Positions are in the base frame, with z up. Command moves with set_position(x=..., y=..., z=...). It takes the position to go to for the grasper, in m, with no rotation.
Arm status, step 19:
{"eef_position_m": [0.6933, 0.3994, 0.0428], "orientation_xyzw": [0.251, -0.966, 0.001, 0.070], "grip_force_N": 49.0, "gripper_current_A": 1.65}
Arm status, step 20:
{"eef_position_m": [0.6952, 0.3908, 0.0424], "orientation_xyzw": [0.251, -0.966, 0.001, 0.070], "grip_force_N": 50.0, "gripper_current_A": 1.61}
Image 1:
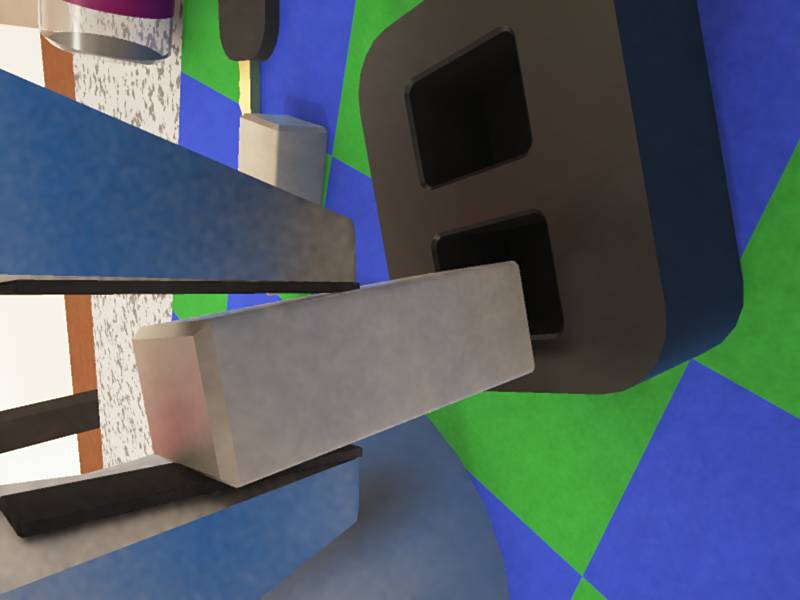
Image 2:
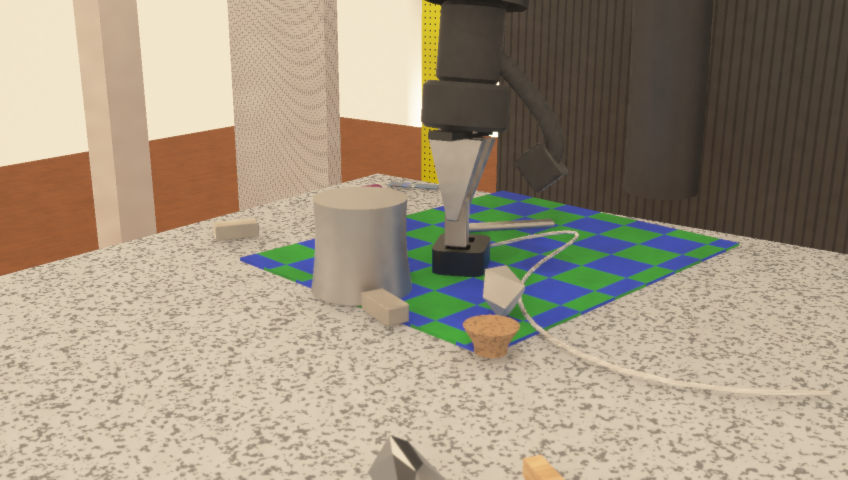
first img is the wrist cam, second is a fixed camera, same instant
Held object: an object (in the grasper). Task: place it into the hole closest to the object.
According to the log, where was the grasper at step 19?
[0.6933, 0.3994, 0.0428]
